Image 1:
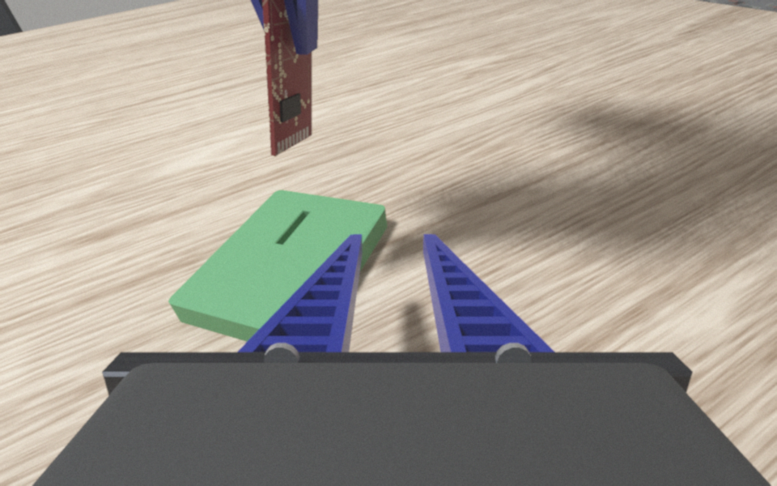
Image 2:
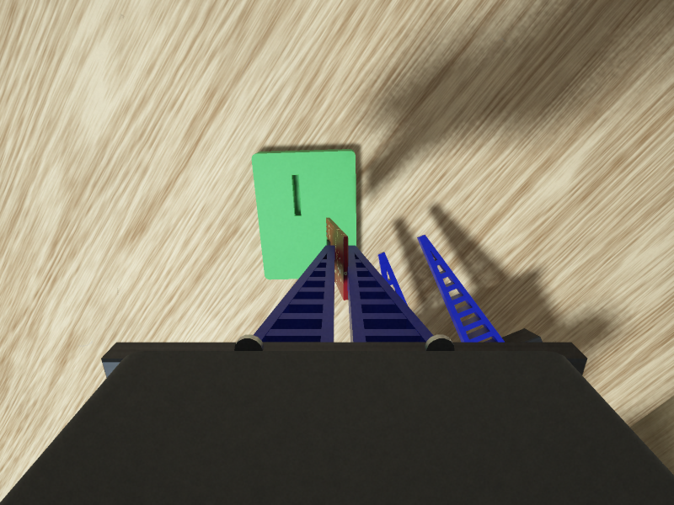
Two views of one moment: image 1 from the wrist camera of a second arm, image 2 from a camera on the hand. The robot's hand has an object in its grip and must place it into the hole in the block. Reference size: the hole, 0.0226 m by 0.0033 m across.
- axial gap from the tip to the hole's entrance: 45 mm
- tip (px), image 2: (328, 240)
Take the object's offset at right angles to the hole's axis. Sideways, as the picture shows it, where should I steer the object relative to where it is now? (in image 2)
Further left
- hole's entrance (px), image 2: (296, 195)
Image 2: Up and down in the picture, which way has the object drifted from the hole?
Down
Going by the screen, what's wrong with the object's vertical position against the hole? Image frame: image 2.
It's low
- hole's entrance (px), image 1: (293, 226)
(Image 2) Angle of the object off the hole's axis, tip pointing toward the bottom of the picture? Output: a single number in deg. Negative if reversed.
9
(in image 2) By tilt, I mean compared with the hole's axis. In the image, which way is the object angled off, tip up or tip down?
Tip down
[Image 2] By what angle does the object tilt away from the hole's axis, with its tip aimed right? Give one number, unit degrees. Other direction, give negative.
-8
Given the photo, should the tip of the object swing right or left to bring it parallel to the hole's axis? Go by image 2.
right
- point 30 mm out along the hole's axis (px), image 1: (274, 162)
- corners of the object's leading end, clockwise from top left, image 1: (270, 155), (307, 134), (311, 135), (275, 157)
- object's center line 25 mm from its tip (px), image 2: (335, 252)
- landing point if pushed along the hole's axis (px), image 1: (319, 250)
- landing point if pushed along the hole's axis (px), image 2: (330, 213)
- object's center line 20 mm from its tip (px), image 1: (290, 81)
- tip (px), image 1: (292, 145)
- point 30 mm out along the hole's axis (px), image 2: (289, 209)
